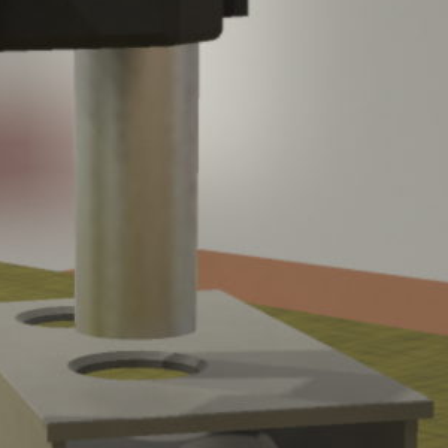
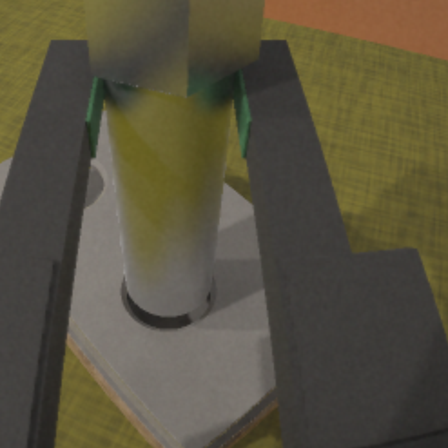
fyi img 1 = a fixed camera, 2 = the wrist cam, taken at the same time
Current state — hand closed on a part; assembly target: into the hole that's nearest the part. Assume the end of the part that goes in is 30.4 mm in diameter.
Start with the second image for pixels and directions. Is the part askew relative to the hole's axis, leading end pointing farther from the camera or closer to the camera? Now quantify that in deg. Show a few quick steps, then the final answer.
If it were straight, the part would be seen about 30° from end-on
It's seen about 31° from end-on
Its tail end leans 31 - 30 = 1° farther from the camera, so its leading end points closer to the camera
Answer: 1° closer
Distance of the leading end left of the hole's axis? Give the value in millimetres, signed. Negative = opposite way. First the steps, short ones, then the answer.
Leading end at x=168, y=279, hole at x=168, y=289
Gap along the axis ≈ 9.8 mm
Pushed straight in, it lands at x=168, y=292
Its miss has a component of 0.1 px right
Scale that way ≈ 2.71 px/mm
Offset = 0.1 / 2.71 = 0.0 mm
Answer: 0.0
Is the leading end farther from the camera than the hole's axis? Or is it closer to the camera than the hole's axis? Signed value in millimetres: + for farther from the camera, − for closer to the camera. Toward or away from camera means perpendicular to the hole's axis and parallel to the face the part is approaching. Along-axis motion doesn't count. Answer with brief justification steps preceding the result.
The second image: leading end at x=168, y=279, hole at x=168, y=289
The first image: leading end at x=135, y=328, hole at x=137, y=364
Let g be the gap along the axis, d the offset away from the second image's camera, and s the offset to the right in the second image
s ≈ 0.0 mm
In the second image it looks 3.8 mm out along the axis: 0.48 g + 0.87 d = 3.8
In the first image it looks 9.3 mm out along the axis: 0.98 g + 0.2 d - 0.09 s = 9.3
Solving: g = 9.7 mm, d = -1.0 mm
Answer: -1.0
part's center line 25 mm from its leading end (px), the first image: x=135, y=231
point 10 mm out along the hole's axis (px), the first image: x=137, y=326
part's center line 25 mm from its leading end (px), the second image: x=168, y=239
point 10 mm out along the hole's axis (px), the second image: x=168, y=276
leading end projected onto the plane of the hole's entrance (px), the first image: x=135, y=365
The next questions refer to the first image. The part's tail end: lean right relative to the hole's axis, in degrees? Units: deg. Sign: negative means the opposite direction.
0
